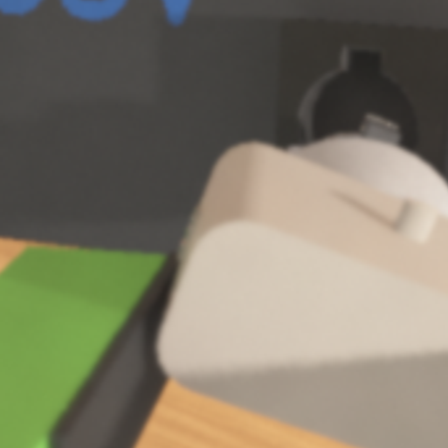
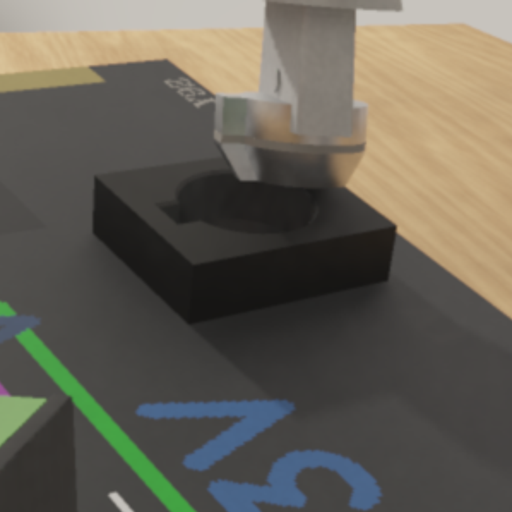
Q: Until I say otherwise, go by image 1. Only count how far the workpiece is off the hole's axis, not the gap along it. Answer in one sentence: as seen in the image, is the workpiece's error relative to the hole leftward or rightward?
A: Its error is leftward.
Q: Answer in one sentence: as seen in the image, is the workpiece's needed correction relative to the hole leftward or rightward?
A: Its needed correction is rightward.
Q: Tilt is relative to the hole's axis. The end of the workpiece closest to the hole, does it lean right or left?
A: It leans left.
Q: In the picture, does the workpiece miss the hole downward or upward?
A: It misses downward in the picture.
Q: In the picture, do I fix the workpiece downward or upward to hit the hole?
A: Fix it upward in the picture.
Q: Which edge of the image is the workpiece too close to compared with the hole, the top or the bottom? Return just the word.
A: bottom
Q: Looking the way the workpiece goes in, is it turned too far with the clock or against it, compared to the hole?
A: With it
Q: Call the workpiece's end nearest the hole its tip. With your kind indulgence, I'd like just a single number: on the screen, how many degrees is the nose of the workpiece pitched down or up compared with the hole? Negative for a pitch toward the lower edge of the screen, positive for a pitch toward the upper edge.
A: +8°
